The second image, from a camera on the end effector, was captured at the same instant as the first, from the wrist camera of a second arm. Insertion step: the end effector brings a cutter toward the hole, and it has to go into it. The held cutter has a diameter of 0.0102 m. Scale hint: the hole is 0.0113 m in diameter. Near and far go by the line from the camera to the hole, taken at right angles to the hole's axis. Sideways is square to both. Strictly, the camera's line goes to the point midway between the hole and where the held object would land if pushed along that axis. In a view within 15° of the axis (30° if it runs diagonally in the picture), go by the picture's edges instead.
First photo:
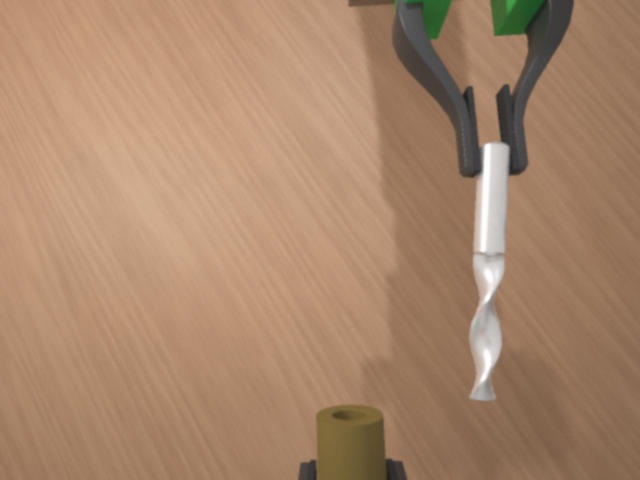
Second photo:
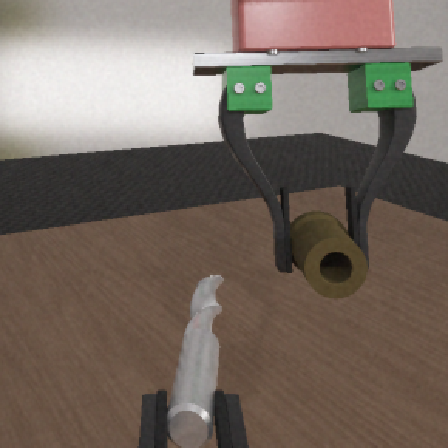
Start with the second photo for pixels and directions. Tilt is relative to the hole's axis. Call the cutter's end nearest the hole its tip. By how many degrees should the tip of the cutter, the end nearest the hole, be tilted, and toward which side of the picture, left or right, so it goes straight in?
5° to the left
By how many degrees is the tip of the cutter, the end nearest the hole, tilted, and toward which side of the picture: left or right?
5° to the right
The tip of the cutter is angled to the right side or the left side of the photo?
It is angled to the right side.
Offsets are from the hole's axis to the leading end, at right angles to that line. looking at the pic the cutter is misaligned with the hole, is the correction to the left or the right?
to the right
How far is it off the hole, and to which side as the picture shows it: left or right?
42.4 mm to the left
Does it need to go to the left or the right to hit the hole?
right
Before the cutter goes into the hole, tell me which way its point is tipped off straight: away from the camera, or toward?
Away
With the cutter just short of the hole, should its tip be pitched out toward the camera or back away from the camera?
Out toward the camera
